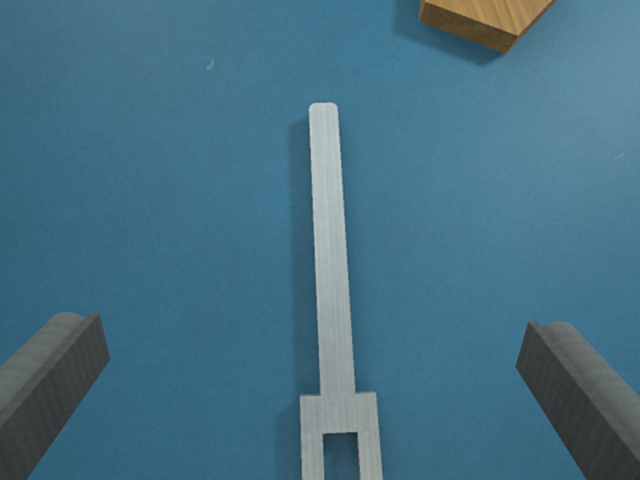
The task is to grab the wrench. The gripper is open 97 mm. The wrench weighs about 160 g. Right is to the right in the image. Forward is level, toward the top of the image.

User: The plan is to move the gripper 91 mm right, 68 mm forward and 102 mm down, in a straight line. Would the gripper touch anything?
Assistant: Yes.
